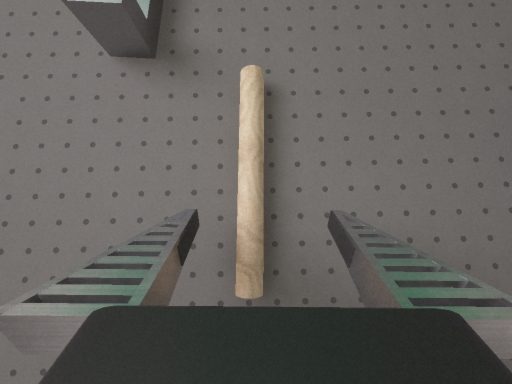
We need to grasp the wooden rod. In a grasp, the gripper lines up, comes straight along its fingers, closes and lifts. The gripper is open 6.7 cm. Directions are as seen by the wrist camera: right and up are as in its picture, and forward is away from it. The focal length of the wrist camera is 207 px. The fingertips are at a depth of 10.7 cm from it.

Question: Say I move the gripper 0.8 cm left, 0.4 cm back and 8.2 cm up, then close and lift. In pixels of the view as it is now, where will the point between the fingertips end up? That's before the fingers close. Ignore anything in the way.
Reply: (247, 53)

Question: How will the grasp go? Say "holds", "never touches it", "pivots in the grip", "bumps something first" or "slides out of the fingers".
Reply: never touches it
